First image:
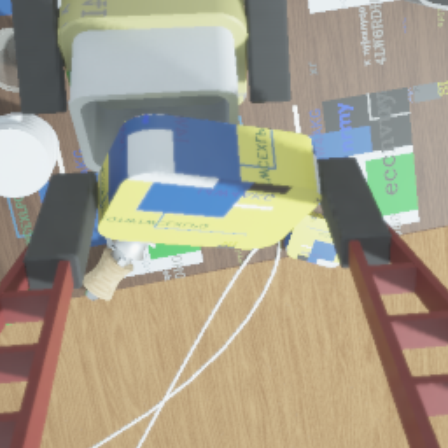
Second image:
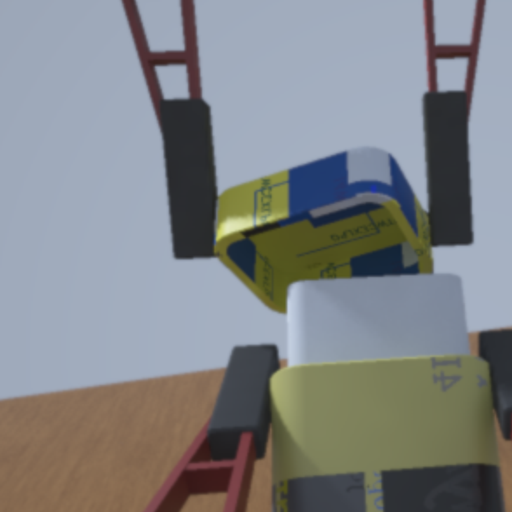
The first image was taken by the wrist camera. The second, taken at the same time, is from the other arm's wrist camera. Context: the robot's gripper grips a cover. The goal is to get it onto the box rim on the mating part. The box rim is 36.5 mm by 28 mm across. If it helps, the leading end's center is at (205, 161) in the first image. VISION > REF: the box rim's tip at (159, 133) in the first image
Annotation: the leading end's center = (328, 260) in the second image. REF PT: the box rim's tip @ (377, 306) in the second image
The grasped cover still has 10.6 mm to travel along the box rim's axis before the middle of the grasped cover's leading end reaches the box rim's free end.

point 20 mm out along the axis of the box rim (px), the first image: (160, 207)
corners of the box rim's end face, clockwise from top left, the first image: (65, 96), (239, 88), (239, 164), (87, 173)
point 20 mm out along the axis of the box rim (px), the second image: (372, 228)
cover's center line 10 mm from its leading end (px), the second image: (327, 225)
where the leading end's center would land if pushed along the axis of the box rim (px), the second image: (329, 303)
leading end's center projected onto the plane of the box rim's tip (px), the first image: (203, 123)

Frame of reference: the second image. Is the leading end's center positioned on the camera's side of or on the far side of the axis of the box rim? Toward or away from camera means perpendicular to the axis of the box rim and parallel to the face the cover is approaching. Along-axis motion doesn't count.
camera's side

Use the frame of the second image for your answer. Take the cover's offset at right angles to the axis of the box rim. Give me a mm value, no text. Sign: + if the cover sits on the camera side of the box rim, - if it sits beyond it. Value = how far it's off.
2

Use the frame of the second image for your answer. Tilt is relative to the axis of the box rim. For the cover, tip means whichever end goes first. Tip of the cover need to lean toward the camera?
No

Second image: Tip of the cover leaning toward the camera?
Yes

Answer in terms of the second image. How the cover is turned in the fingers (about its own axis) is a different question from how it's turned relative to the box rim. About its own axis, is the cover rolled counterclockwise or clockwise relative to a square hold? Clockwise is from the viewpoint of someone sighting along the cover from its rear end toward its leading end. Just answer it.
clockwise

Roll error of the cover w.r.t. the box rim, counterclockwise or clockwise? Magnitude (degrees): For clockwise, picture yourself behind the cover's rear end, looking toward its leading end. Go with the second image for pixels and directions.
clockwise, 21°

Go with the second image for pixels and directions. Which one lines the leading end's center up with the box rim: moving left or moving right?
right

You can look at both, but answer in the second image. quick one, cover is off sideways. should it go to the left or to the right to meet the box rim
to the right

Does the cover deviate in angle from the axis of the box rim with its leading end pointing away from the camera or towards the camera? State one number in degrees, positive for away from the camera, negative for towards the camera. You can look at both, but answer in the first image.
-8

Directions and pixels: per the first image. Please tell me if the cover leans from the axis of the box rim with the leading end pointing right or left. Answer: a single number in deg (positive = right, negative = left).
0
